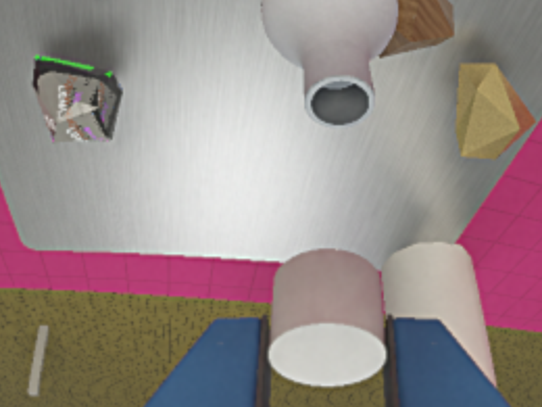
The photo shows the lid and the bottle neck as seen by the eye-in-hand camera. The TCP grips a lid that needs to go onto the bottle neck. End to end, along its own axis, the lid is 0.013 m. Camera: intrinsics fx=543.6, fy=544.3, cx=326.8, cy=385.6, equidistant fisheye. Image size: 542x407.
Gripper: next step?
Tilt the lid's rear end 2.3 degrees right and 6.9 degrees to the far side, pivoting on its leading end. Move the lid 4.5 mm right and 6.9 mm to the near side. Then slide it straight on.
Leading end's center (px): (327, 283)
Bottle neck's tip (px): (340, 103)
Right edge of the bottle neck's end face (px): (375, 101)
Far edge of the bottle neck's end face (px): (341, 129)
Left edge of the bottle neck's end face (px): (304, 106)
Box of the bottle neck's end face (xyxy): [304, 75, 375, 129]
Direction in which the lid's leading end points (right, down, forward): [0.00, -0.88, 0.48]
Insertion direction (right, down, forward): [-0.05, -0.93, 0.38]
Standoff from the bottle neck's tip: 34.9 mm
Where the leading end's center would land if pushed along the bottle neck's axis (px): (318, 133)
